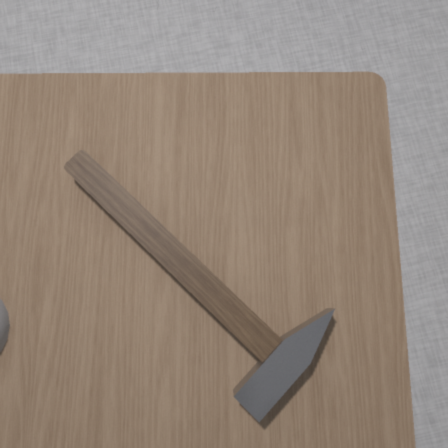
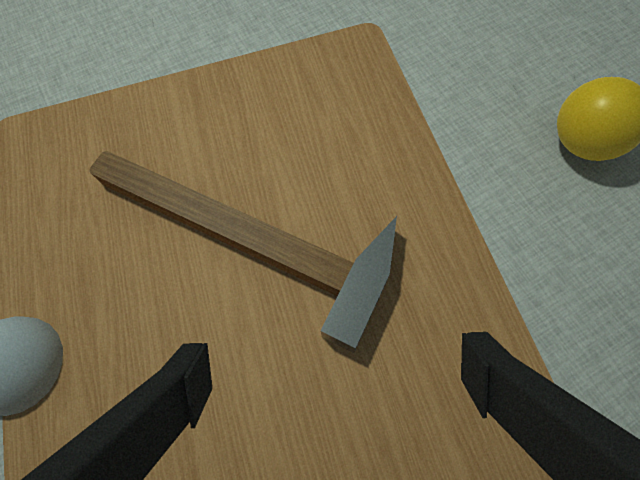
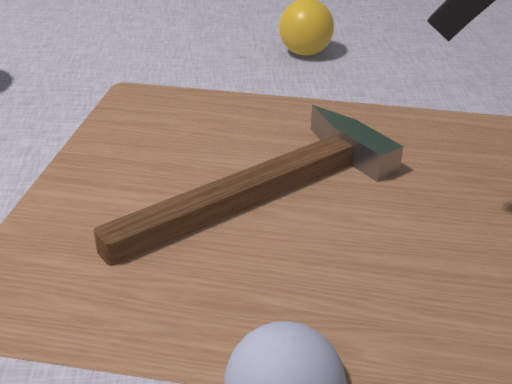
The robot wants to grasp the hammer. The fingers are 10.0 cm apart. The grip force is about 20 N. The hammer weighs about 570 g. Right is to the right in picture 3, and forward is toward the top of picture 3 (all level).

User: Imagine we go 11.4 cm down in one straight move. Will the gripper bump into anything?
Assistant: No.
